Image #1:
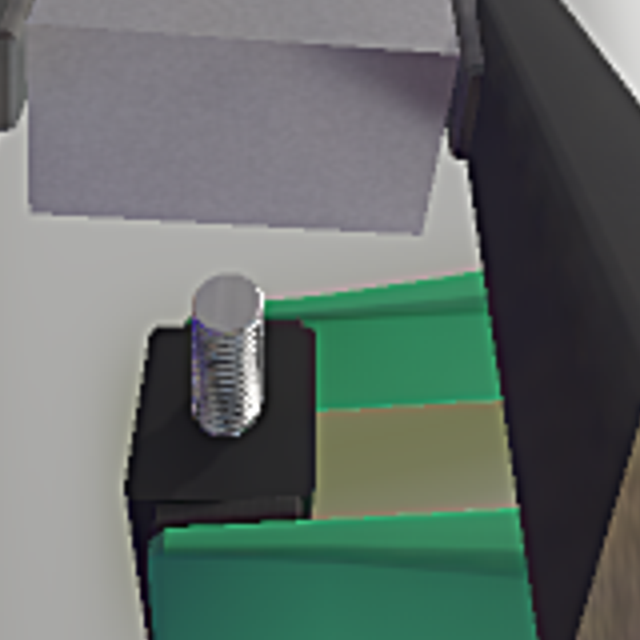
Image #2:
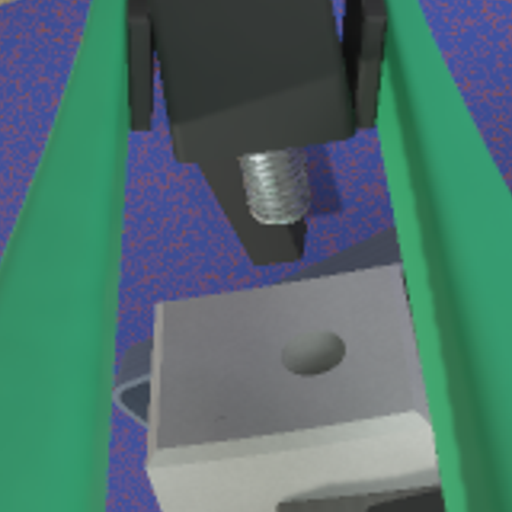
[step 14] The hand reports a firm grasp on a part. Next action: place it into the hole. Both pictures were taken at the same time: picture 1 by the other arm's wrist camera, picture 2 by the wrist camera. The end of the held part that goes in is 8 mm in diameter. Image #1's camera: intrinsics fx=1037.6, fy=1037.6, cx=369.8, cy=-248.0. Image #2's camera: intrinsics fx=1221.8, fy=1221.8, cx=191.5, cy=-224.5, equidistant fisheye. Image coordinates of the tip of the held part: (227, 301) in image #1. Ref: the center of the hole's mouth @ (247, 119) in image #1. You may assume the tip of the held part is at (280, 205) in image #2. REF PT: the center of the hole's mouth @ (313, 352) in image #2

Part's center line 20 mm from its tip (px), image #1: (227, 422)
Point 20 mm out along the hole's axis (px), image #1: (232, 259)
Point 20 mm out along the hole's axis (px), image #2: (289, 244)
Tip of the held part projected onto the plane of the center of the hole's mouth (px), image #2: (313, 352)
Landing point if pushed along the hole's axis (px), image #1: (245, 119)
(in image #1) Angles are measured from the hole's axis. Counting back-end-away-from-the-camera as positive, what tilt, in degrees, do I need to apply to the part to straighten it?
2 degrees
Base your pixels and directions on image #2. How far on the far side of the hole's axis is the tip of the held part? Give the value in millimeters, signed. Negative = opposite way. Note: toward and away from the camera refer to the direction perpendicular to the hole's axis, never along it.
0
